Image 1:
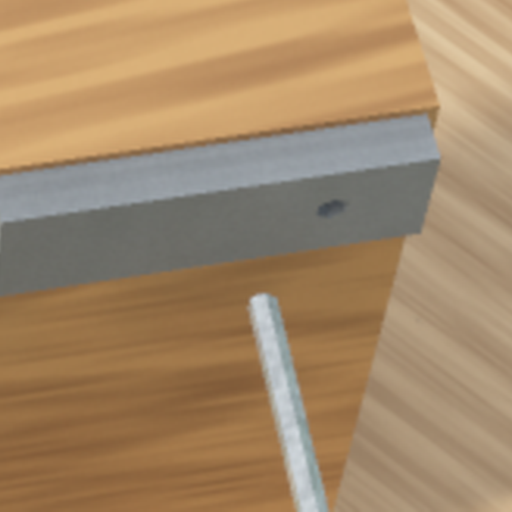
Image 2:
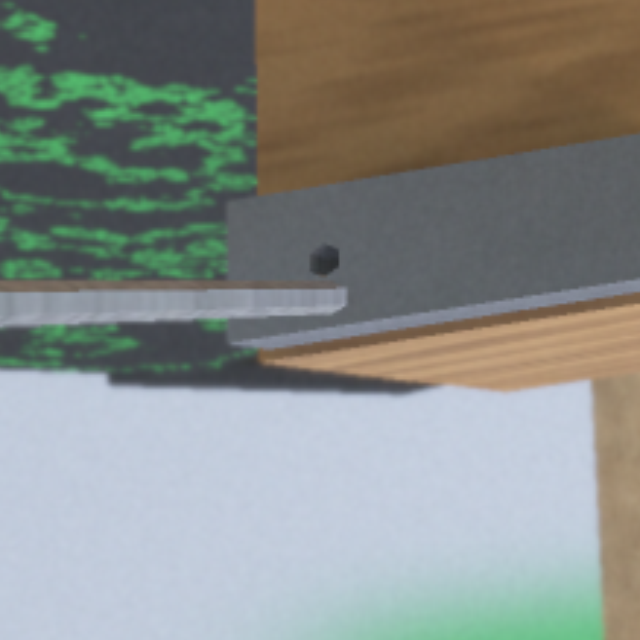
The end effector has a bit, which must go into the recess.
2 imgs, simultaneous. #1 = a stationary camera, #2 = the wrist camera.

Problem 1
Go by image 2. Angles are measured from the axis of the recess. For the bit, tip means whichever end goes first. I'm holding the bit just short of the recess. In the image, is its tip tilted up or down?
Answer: Up
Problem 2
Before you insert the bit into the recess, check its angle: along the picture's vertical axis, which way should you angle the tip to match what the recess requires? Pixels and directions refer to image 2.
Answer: Down
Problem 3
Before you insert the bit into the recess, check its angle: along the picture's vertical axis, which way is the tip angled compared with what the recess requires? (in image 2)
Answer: Up
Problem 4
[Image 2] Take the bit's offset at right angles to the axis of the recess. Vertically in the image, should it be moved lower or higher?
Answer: Higher
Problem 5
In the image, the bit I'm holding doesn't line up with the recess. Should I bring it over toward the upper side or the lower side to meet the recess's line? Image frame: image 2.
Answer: upper
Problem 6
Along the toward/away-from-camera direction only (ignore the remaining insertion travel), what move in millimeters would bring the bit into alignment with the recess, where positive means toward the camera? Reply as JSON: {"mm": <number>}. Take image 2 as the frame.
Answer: {"mm": -15}
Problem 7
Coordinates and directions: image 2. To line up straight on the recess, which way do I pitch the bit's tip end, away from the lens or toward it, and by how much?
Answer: Toward the lens, 7°
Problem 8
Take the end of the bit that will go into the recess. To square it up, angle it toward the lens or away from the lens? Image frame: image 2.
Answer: Toward the lens
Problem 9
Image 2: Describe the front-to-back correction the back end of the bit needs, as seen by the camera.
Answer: Leaning away from the camera
